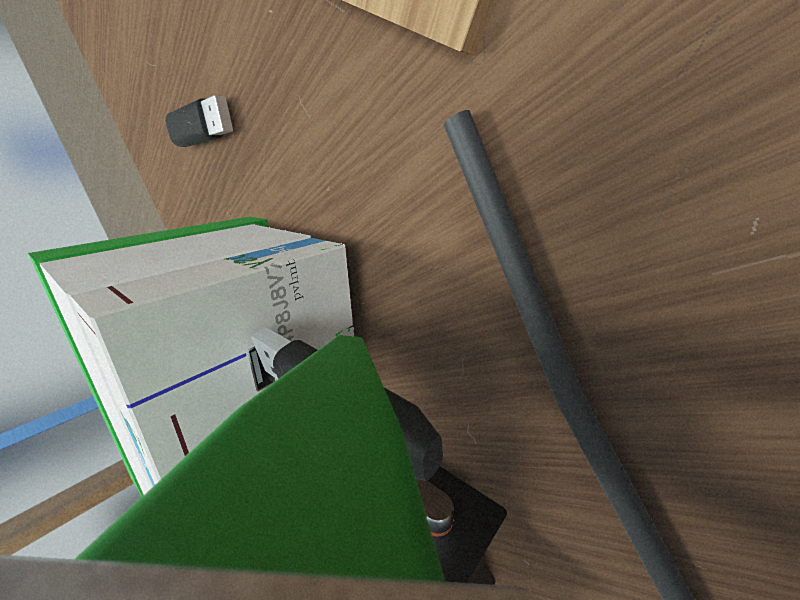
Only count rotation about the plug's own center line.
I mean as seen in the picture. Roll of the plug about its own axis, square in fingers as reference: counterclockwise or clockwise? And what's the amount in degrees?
21° counterclockwise
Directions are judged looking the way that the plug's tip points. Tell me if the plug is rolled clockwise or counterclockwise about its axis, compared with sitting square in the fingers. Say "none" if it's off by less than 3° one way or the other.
Counterclockwise
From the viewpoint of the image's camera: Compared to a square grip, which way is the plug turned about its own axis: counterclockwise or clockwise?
Counterclockwise
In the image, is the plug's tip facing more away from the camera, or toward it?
Away
